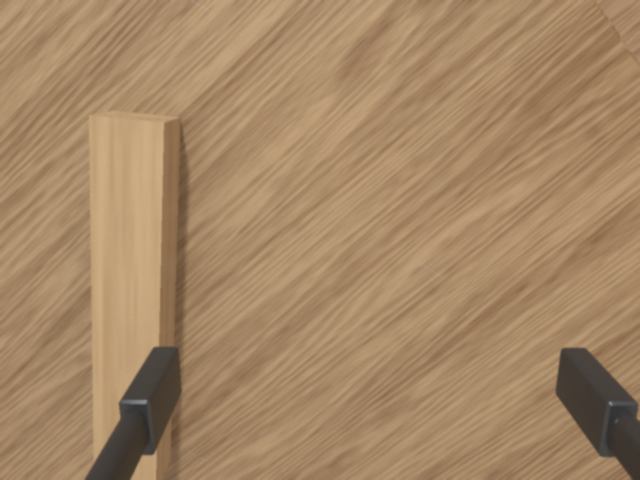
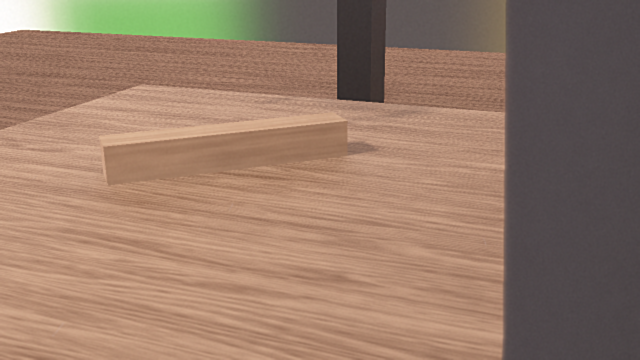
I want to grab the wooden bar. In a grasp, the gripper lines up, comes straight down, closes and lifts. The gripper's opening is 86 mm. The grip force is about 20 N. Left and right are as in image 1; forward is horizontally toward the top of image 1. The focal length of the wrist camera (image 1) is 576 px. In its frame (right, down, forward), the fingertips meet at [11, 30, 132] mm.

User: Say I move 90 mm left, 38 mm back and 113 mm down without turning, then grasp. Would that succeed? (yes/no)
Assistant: yes

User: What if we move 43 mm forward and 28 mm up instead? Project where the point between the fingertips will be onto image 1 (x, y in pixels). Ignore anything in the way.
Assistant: [387, 216]

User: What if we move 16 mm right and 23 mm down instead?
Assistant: [422, 328]

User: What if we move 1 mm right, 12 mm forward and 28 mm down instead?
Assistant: [364, 279]

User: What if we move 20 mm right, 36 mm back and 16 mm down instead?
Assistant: [435, 461]
